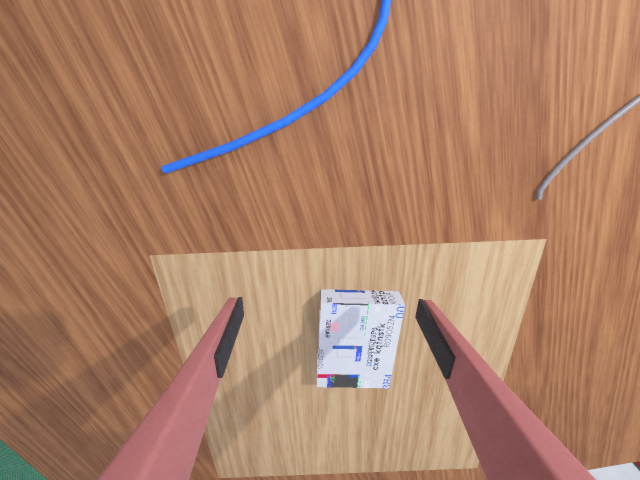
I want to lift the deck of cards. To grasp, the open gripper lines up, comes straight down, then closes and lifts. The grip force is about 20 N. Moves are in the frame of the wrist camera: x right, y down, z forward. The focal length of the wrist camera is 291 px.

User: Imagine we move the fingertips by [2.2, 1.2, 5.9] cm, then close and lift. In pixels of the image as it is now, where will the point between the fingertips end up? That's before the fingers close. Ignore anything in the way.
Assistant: [357, 304]

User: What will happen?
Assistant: It's held firmly, and lifts cleanly.
